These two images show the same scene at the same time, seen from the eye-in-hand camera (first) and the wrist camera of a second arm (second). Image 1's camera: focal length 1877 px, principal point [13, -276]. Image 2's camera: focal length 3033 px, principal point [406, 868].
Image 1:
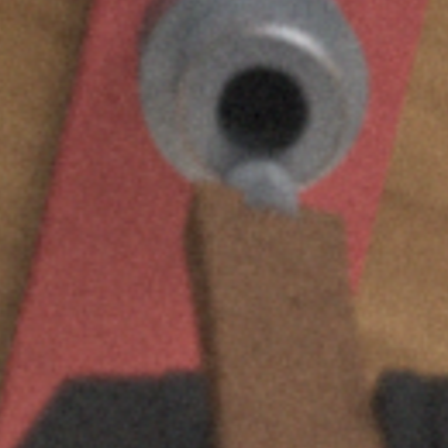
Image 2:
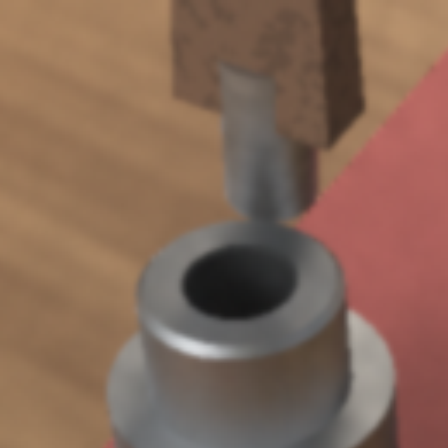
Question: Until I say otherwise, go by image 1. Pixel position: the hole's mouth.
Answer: [262, 111]
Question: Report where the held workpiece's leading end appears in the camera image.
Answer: [259, 199]
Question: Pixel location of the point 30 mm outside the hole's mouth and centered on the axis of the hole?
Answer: [322, 287]
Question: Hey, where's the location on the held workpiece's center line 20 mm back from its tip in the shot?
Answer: [275, 324]
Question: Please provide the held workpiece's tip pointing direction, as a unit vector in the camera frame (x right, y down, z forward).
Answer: [0.09, -0.04, 1.00]
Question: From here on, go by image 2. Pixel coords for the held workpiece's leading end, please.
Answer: [272, 193]
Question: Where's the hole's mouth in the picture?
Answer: [239, 281]
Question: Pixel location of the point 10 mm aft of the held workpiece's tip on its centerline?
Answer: [264, 13]
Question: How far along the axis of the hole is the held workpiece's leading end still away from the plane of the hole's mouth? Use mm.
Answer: 1.5 mm
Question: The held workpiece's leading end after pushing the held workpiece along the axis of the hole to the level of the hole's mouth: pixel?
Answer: [274, 220]
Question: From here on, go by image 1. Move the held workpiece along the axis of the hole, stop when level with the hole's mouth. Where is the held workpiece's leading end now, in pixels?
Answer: [256, 191]
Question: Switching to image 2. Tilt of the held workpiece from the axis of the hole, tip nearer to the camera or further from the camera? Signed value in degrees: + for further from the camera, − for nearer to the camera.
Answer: 0.9
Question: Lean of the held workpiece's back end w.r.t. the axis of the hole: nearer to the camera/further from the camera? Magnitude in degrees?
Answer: 0.9° nearer
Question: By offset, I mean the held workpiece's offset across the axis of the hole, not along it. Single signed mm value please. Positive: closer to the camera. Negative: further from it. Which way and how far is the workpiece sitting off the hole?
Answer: -4.2
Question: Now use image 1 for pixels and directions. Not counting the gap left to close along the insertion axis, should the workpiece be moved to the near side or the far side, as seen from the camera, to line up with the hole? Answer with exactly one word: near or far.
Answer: near
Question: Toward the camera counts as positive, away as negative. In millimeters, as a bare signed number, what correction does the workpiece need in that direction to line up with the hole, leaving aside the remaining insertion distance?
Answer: 4.3
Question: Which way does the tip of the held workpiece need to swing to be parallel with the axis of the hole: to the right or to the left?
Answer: Left
